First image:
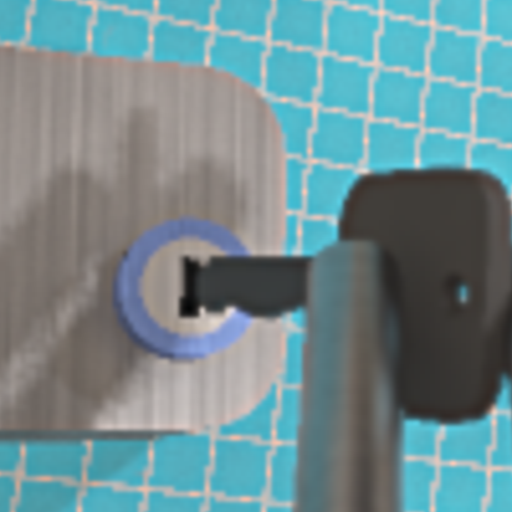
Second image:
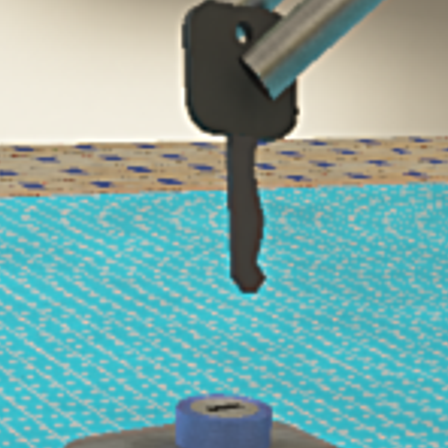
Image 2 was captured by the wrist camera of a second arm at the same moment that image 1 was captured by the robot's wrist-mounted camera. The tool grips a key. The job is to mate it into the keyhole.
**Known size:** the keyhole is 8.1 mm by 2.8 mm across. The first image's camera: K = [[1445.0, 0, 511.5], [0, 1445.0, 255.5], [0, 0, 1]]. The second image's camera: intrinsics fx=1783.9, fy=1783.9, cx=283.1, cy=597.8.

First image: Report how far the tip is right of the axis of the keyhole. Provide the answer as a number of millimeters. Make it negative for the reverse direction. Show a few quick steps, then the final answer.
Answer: Tip at [204, 285], keyhole at [190, 286]
Gap along the axis ≈ 22.8 mm
Pushed straight in, it lands at [172, 307]
Its miss has a component of 17.6 px left
Scale that way ≈ 7.53 px/mm
Offset = 17.6 / 7.53 = 2.3 mm
Final answer: -2.3
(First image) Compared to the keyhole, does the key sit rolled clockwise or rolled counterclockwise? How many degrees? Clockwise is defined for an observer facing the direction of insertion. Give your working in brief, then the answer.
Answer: Across its tip, its midline runs from [203, 295] to [204, 276]
Matched to the keyhole, that would run from [203, 295] to [204, 276]
So it's rolled about 0°
Final answer: 0°
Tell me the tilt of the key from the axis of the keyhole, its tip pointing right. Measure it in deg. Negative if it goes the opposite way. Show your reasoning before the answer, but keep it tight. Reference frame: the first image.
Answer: Tip at [204, 285]
50 mm back along its center line: [472, 295]
If it were straight, that would be at [309, 214]
The difference has a component of 175.7 px right
At about 10.55 px/mm, that's 175.7 / 10.55 = 16.7 mm
Its back end leans asin(16.7 / 50) = 20° that way, so its tip points left
Final answer: -20
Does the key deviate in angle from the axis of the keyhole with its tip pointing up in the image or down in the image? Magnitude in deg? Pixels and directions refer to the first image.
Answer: 7° up
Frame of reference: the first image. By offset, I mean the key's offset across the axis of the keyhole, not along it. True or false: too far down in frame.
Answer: True
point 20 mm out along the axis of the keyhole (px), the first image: [219, 266]
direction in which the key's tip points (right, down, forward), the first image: [-0.66, 0.00, 0.75]
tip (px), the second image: [249, 293]
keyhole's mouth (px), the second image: [224, 407]
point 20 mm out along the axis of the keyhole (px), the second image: [229, 306]
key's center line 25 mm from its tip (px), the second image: [244, 160]
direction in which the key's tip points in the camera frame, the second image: [0.04, 1.00, 0.04]
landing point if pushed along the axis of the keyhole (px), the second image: [243, 409]
